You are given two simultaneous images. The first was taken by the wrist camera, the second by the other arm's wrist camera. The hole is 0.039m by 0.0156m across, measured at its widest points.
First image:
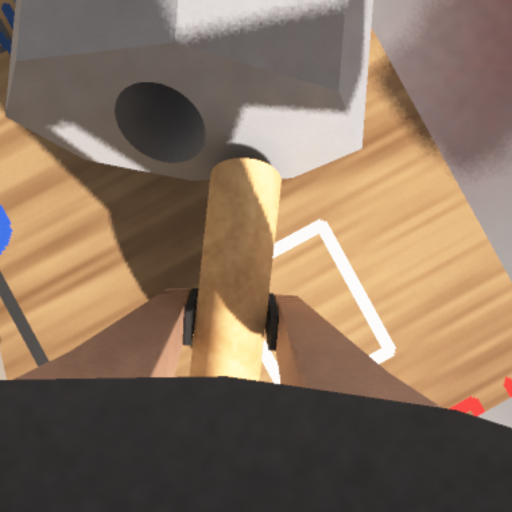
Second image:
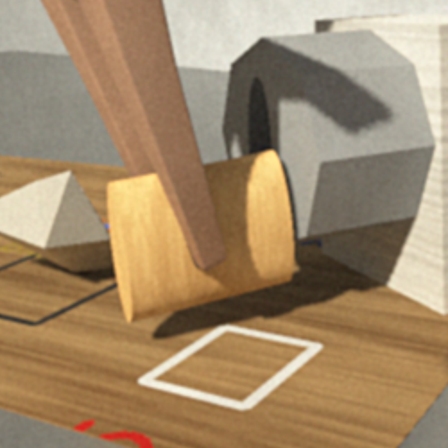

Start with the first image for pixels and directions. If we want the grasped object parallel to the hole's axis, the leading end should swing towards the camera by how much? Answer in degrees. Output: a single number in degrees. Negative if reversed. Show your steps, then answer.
If it were straight, the grasped object would be seen about 75° from end-on
It's seen about 78° from end-on
Its tail end leans 78 - 75 = 3° farther from the camera, so its leading end points closer to the camera
So: -3
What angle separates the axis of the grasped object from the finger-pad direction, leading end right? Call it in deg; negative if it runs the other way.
2
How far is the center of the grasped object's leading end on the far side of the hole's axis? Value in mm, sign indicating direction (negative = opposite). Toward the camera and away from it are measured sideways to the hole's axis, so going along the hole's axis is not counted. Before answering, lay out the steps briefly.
The first image: leading end at (245, 180), hole at (162, 130)
The second image: leading end at (279, 216), hole at (259, 141)
Let g be the gap along the axis, d the offset away from the first image's camera, and s the offset to the right in the first image
s ≈ 16.8 mm
In the first image it looks 8.0 mm out along the axis: 0.94 g + 0.33 d - 0.03 s = 8.0
In the second image it looks 21.8 mm across the axis (down is positive): 0.97 d + 0.22 s = 21.8
Solving: g = 2.5 mm, d = 18.7 mm
So: 18.7
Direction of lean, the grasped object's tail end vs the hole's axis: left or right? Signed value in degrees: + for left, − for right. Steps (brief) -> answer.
Leading end at (245, 180)
30 mm back along its center line: (230, 322)
If it were straight, that would be at (234, 323)
The difference has a component of 3.1 px left
At about 4.75 px/mm, that's 3.1 / 4.75 = 0.7 mm
Its tail end leans asin(0.7 / 30) = 1° that way, so its leading end points right
So: 1
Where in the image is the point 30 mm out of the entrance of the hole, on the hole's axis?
(147, 298)
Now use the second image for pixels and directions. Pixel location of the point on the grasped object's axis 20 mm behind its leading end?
(215, 231)
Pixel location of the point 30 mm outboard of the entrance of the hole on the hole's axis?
(165, 153)
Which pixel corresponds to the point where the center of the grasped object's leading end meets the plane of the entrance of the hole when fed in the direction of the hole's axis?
(287, 214)
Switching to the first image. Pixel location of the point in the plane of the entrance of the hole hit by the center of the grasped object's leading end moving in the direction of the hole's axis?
(246, 168)
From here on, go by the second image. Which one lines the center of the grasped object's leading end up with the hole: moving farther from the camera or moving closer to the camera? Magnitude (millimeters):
11.2 mm farther
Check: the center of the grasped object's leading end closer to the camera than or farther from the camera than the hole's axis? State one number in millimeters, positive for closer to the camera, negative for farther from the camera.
11.2
